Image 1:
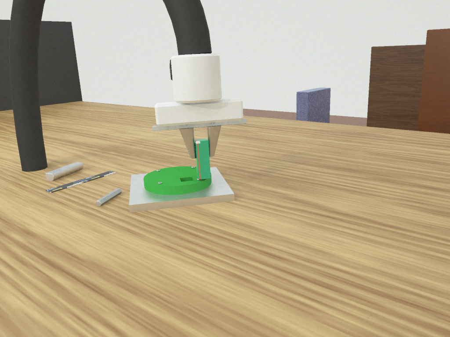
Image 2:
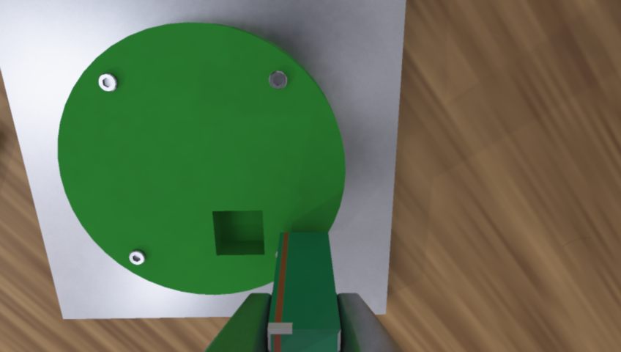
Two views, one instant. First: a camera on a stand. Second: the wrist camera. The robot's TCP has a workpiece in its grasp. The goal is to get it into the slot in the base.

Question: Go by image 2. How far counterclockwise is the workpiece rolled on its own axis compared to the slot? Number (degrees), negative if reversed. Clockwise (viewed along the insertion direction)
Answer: -1

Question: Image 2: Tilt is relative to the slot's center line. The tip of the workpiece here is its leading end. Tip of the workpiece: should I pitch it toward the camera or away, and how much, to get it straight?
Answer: Toward, 2°

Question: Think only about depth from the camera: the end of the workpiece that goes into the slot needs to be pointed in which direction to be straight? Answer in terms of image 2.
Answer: Toward the camera

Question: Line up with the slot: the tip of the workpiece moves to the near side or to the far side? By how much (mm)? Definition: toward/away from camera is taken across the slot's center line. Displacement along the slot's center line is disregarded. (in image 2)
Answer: near side, 3.6 mm
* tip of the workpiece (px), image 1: (203, 177)
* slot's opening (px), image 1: (186, 179)
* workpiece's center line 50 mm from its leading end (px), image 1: (201, 143)
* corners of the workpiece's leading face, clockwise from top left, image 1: (197, 176), (208, 175), (210, 178), (199, 179)
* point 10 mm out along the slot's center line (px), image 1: (186, 172)
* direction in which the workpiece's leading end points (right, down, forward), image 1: [0.05, 0.97, 0.25]
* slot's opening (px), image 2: (239, 233)
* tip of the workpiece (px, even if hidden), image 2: (304, 253)
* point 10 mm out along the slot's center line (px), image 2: (234, 246)
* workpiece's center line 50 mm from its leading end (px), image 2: (304, 348)
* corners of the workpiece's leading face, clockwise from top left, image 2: (282, 233), (326, 233), (325, 272), (282, 272)
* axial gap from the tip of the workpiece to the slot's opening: 2.3 mm
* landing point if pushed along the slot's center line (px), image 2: (304, 250)
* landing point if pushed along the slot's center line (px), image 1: (204, 179)

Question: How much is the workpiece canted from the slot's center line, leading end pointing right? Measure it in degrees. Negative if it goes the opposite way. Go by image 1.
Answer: 1
